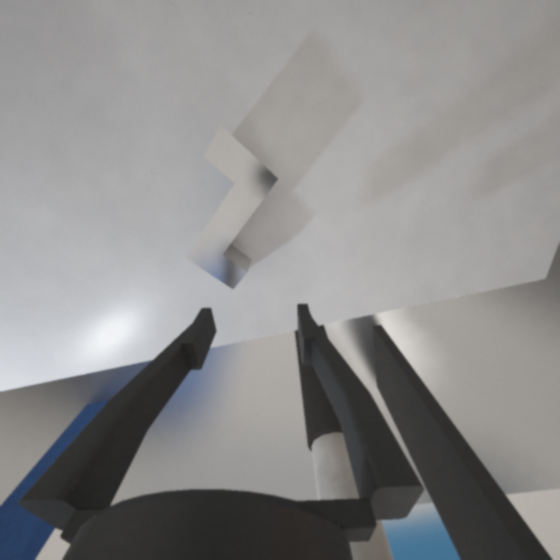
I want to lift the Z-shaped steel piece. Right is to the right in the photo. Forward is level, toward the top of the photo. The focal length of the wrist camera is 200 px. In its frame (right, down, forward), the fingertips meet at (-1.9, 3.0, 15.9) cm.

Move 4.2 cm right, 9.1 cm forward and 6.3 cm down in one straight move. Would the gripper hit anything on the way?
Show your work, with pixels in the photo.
Path of the gripper's tip: (255, 318) to (304, 189)
Height above the table: 6.6 cm to 0.3 cm
After 6.3 cm, a finger hits the Z-shaped steel piece at (233, 235).
Answer: Yes

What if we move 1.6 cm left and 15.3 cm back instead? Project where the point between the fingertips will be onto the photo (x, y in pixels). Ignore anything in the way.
(249, 427)

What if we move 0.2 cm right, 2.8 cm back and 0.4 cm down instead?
(259, 341)

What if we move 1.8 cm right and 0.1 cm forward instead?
(278, 316)

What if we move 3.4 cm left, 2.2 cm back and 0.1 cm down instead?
(217, 338)

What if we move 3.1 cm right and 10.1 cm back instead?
(291, 398)

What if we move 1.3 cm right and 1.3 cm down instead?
(272, 308)
